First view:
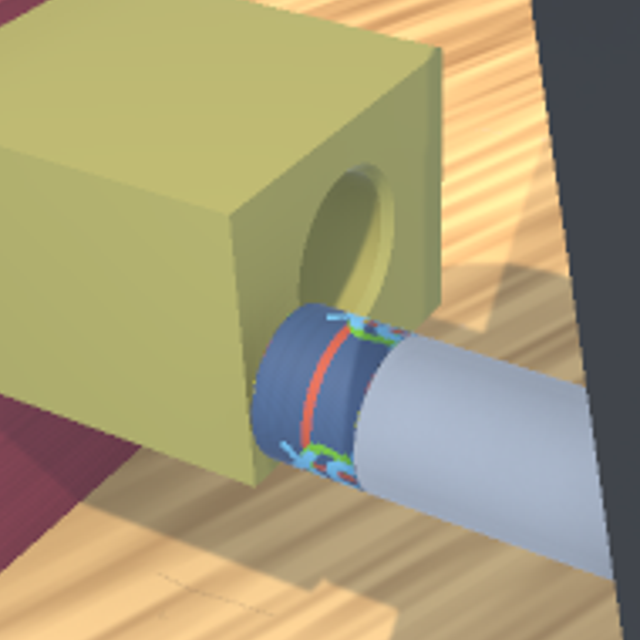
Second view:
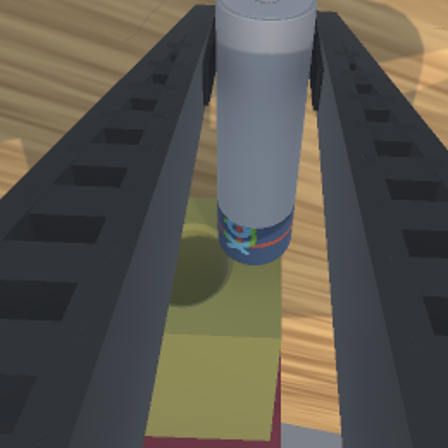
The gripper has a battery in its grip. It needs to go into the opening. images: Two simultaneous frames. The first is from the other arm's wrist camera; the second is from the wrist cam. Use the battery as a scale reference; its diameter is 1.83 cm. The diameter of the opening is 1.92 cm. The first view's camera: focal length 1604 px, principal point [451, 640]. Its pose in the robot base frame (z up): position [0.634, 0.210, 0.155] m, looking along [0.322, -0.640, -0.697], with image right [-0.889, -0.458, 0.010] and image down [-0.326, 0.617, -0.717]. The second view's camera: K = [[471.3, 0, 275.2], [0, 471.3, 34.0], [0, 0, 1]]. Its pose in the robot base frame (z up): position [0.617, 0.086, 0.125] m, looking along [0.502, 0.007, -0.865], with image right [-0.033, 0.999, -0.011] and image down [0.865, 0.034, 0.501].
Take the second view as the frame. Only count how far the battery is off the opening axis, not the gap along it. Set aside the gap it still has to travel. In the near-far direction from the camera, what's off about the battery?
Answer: It's too far from the camera.
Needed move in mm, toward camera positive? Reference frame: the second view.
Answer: 5.8 mm
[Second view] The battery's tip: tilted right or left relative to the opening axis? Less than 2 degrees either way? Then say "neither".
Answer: neither
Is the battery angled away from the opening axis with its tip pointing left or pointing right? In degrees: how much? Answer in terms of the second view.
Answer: 0 degrees
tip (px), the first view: [293, 380]
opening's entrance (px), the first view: [348, 256]
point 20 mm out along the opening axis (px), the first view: [500, 302]
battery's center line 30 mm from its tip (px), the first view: [530, 460]
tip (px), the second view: [254, 232]
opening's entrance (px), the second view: [188, 261]
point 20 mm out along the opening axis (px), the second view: [184, 203]
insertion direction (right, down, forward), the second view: [-0.06, 0.86, 0.50]
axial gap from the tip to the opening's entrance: 1.7 mm
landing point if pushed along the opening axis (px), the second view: [254, 236]
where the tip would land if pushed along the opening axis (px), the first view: [281, 376]
